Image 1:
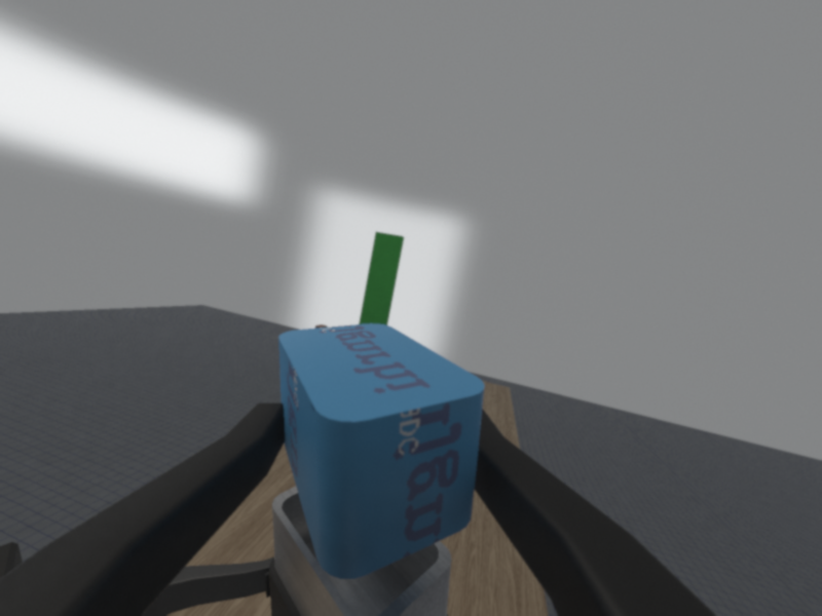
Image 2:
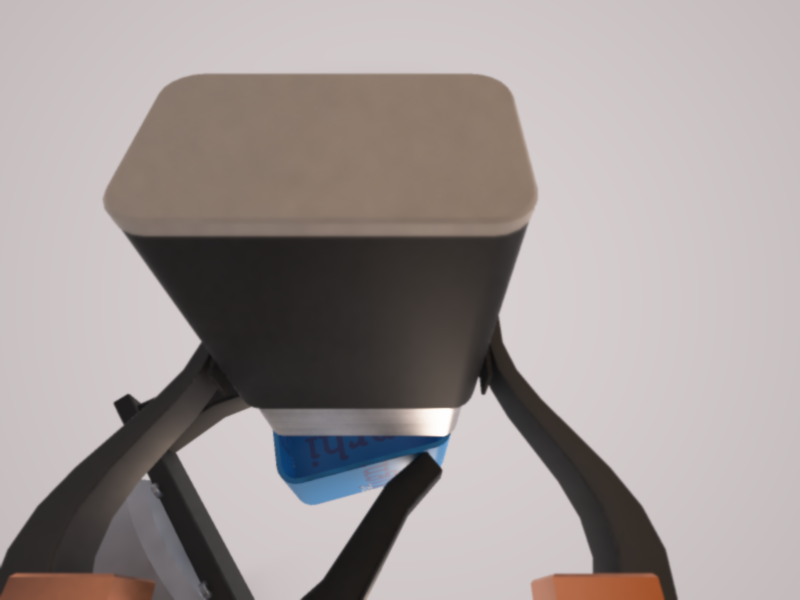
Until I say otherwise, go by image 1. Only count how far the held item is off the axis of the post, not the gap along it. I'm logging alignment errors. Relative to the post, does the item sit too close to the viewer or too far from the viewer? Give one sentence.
It sits too close to the viewer.

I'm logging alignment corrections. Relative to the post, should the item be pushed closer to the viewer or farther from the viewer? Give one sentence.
It should be pushed farther from the viewer.

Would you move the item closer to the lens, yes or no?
No

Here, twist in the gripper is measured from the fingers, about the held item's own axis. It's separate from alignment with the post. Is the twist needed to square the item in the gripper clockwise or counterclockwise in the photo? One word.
clockwise

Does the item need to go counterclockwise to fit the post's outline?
Yes

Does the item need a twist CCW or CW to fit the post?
It needs a 14.7° twist CCW.

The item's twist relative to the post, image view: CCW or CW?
CW

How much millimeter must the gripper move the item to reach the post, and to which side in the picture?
2.3 mm to the left

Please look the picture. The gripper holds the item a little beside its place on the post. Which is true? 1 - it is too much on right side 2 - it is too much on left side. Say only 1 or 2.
1

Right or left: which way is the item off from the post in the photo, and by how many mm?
Right, 2.3 mm
